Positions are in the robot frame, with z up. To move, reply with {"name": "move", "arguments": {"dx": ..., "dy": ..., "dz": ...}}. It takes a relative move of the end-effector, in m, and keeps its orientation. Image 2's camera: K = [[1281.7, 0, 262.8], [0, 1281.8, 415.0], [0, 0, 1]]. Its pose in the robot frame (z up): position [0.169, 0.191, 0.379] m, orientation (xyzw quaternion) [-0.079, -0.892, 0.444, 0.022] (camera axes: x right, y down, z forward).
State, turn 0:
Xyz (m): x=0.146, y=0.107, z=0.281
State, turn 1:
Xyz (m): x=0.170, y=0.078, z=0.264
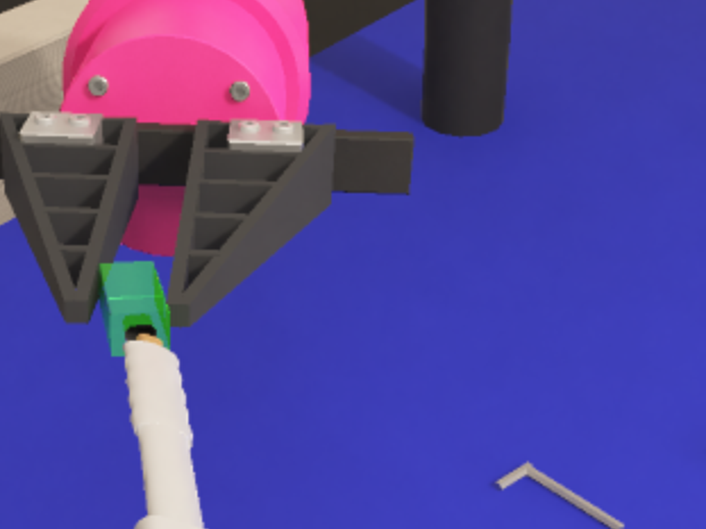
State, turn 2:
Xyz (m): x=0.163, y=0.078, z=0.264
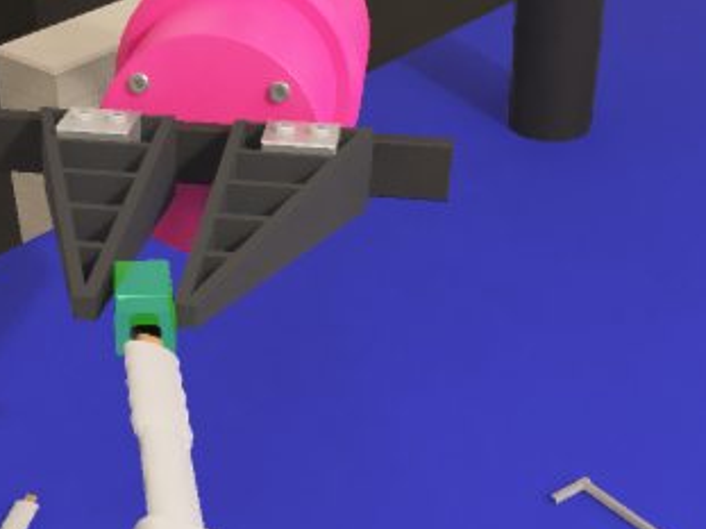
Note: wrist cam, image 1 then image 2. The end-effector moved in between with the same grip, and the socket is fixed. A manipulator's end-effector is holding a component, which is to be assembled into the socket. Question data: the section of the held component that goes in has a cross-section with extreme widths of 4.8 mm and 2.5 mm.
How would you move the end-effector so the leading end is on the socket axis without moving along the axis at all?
{"name": "move", "arguments": {"dx": 0.001, "dy": 0.000, "dz": -0.003}}
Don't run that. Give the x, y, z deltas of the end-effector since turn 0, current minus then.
x=0.017, y=-0.029, z=-0.017
